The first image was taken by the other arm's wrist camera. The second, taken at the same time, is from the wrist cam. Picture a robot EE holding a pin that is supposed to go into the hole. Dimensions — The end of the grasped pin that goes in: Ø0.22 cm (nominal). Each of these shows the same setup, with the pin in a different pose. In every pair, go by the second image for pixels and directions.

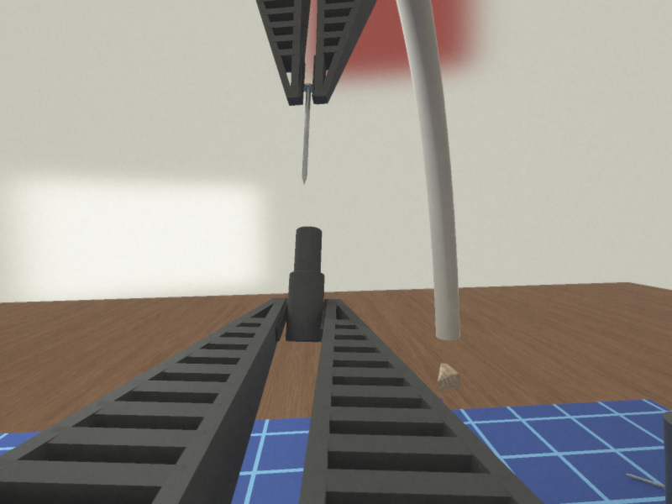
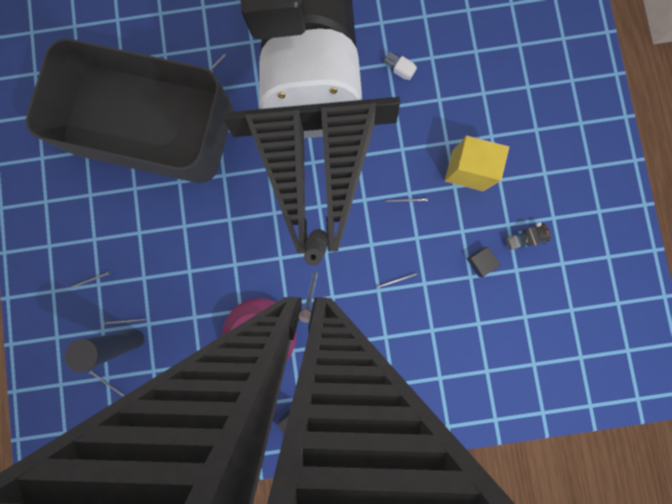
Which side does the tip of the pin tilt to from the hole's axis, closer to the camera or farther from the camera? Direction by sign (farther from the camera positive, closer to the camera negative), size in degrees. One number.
0.3
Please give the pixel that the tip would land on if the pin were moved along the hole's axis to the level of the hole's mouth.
(318, 258)

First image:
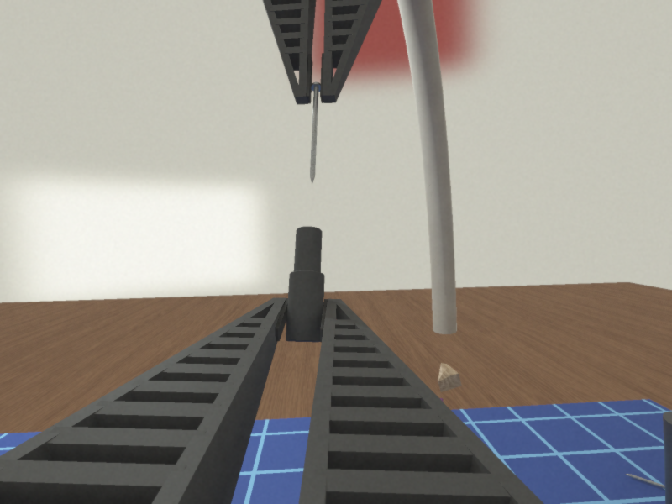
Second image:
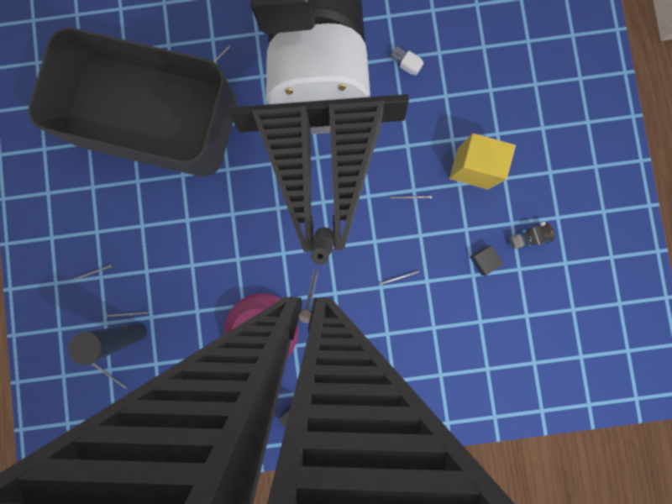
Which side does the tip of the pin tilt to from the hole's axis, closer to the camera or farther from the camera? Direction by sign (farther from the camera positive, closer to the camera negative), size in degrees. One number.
0.0
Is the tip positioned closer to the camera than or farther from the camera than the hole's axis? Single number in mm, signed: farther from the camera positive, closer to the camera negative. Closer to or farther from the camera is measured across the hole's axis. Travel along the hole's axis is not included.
0.0
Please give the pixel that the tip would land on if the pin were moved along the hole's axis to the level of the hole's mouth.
(319, 256)

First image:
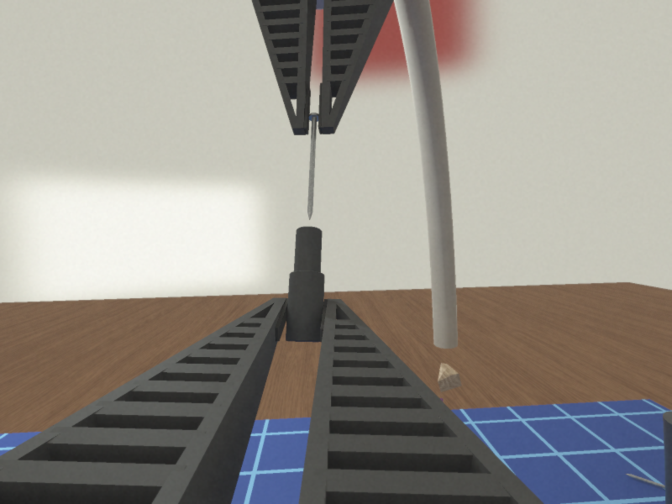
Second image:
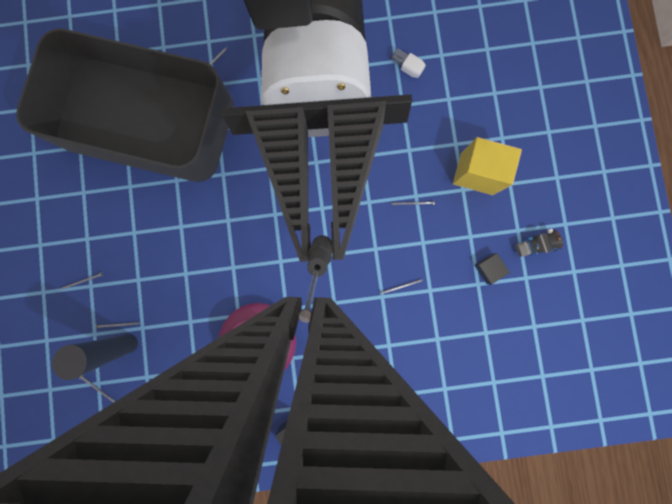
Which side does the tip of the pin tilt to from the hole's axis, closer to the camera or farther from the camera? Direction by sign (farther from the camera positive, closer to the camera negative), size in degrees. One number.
0.0
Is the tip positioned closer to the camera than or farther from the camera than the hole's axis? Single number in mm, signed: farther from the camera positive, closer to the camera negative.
0.0
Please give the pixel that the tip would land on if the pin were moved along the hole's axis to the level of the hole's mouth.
(317, 267)

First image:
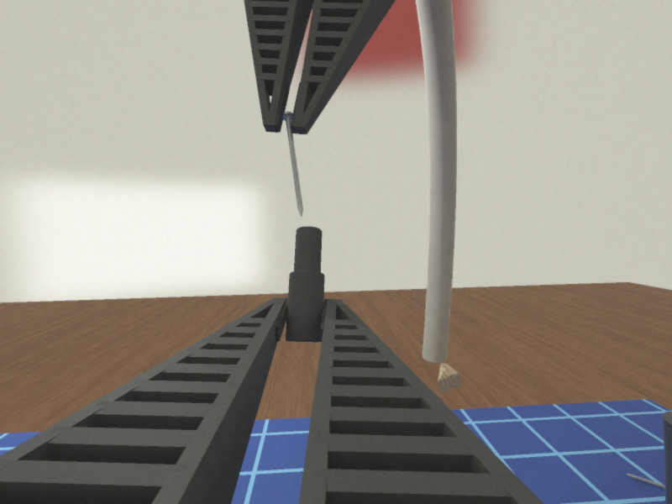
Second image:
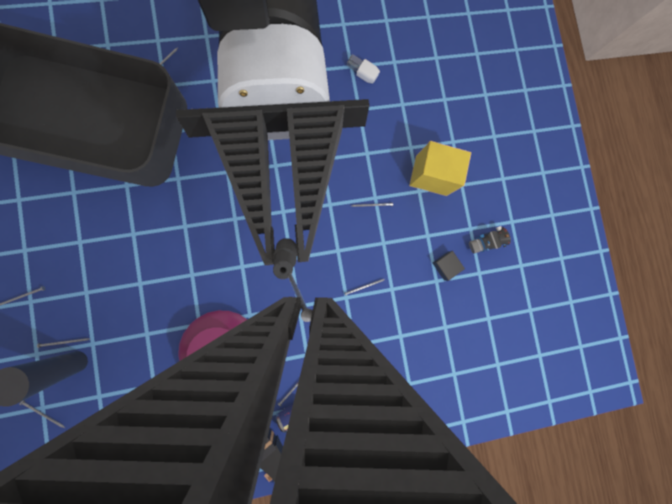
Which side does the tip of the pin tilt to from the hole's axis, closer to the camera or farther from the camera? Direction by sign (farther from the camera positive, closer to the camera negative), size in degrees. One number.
2.0
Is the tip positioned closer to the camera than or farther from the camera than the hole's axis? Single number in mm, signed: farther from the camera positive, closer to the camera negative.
-1.1
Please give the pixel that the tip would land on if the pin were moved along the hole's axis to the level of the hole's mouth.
(289, 268)
